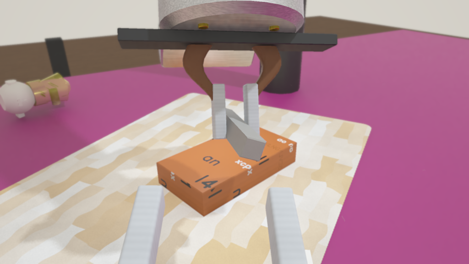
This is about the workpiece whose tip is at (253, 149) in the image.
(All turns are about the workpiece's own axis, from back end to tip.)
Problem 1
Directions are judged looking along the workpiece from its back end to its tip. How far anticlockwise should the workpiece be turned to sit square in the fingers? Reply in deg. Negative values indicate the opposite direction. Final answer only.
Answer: -17

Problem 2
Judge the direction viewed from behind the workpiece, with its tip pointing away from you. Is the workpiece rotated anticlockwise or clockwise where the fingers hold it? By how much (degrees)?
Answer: 17 degrees anticlockwise
